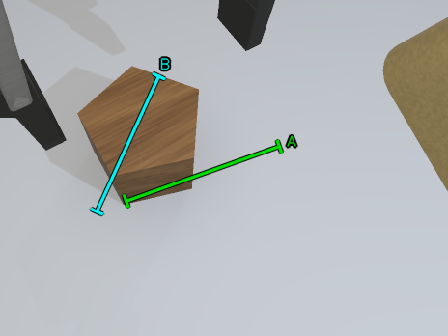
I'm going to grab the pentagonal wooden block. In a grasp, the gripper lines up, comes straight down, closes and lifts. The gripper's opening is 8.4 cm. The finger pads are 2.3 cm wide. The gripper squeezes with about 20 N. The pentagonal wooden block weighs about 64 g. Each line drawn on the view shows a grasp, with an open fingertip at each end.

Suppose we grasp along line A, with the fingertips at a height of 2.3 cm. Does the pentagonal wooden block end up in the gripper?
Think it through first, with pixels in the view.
Open fingertips: [126, 201] and [279, 146]
Way in: a finger hits the pentagonal wooden block at [114, 165].
Answer: No.
